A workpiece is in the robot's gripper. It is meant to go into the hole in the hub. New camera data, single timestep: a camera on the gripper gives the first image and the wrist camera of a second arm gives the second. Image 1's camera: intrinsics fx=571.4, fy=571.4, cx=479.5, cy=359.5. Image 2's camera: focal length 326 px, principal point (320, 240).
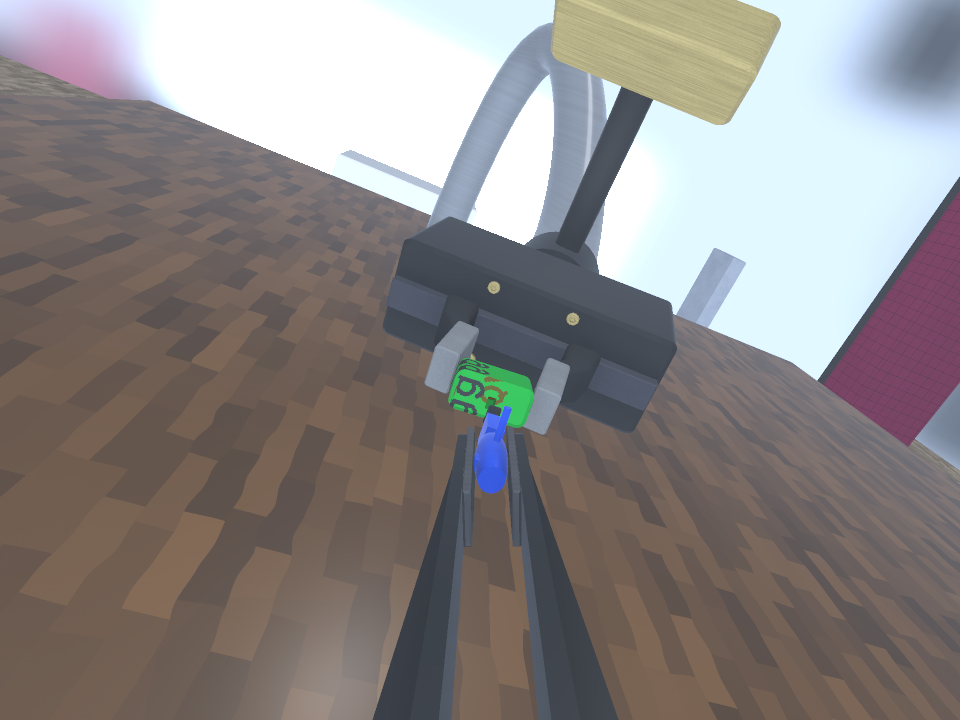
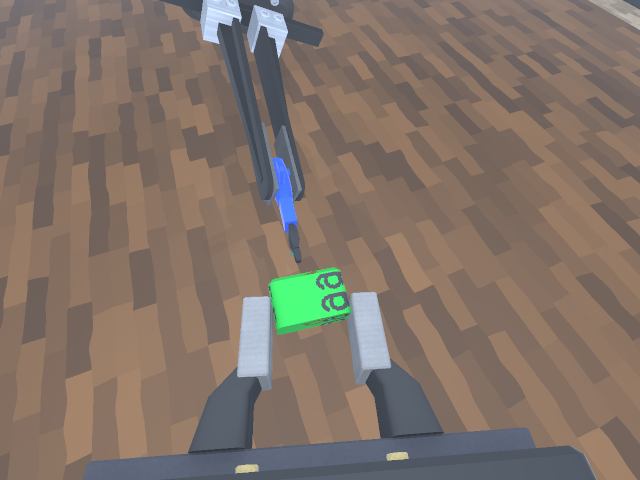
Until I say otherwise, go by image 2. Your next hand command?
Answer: It's lined up and straight, so push it straight in.
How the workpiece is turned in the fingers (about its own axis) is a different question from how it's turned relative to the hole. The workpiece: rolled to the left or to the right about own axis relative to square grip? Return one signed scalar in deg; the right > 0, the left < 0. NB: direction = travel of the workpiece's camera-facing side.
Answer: -19
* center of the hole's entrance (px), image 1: (490, 403)
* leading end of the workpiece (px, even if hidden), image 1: (490, 411)
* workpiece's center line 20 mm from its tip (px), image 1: (490, 435)
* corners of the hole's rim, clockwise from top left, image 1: (488, 396), (496, 398), (492, 410), (484, 408)
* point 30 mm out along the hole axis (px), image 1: (491, 438)
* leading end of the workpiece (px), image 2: (299, 261)
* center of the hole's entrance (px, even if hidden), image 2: (303, 278)
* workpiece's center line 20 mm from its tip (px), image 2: (288, 216)
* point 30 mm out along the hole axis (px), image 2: (287, 210)
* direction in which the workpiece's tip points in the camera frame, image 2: [0.24, 0.89, -0.40]
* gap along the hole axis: 7 mm
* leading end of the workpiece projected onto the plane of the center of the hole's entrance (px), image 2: (303, 279)
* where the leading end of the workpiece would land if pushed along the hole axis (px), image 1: (490, 404)
